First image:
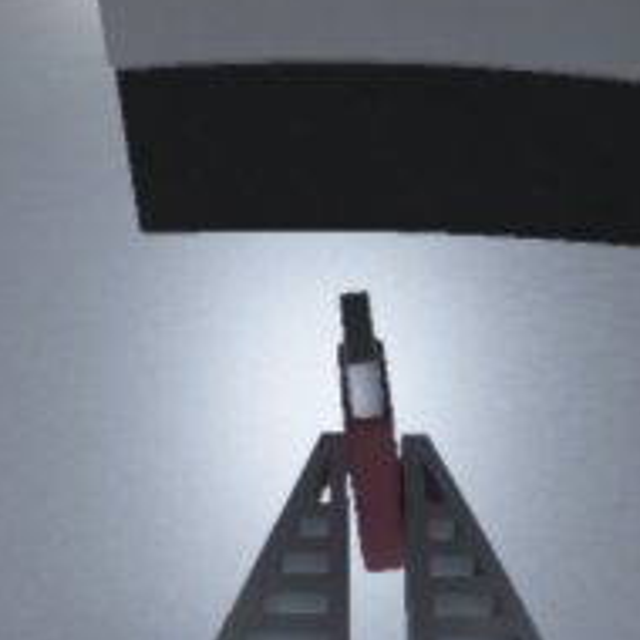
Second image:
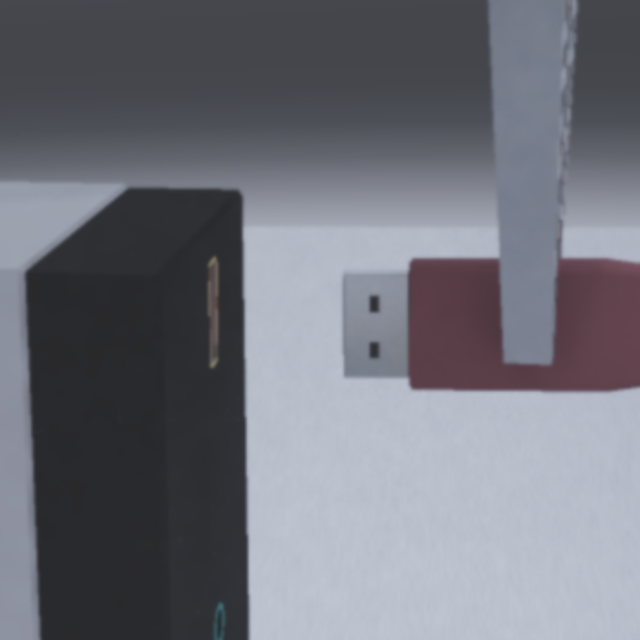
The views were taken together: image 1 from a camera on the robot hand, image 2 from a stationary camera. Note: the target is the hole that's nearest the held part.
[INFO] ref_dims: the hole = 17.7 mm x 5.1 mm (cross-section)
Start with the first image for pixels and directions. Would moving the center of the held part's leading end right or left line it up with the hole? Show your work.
Tip at (357, 325), hole at (454, 175)
Gap along the axis ≈ 24.3 mm
Pushed straight in, it lands at (361, 180)
Its miss has a component of 92.9 px left
Scale that way ≈ 7.75 px/mm
Offset = 92.9 / 7.75 = 12.0 mm
So: Right
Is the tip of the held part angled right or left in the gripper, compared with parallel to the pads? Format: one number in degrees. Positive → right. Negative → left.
-7
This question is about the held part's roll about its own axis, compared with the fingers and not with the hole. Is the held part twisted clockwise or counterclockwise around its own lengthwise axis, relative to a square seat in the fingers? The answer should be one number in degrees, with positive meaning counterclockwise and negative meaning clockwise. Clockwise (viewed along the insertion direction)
-3
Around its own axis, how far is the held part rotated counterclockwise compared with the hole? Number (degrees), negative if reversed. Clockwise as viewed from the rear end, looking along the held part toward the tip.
-3
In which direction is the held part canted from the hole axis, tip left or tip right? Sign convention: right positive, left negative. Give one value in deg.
-7
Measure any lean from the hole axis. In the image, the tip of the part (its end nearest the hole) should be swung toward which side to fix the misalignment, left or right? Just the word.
right
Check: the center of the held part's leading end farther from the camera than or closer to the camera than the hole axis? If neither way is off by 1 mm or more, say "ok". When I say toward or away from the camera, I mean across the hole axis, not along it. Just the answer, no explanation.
Closer
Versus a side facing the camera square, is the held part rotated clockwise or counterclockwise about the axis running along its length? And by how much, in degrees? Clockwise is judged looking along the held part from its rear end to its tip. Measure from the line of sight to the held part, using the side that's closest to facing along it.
0°
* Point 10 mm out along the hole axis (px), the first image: (448, 237)
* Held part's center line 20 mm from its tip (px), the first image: (368, 422)
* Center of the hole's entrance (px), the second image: (213, 312)
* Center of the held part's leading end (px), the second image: (343, 323)
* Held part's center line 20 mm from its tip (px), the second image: (468, 324)
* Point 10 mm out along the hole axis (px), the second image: (270, 314)
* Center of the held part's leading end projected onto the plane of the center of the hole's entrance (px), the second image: (198, 318)
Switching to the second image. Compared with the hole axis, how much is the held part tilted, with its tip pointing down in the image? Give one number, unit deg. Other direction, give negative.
2
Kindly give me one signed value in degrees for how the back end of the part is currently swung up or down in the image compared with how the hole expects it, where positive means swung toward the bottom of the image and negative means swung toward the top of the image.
-2°
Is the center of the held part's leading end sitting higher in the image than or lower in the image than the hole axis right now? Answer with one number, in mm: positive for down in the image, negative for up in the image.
1.1
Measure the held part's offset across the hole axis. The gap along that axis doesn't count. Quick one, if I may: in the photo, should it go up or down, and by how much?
Up, 1.1 mm
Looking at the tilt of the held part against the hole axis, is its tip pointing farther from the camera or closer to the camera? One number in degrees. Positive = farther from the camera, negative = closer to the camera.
-7
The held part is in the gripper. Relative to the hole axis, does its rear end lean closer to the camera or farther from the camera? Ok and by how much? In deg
7° farther
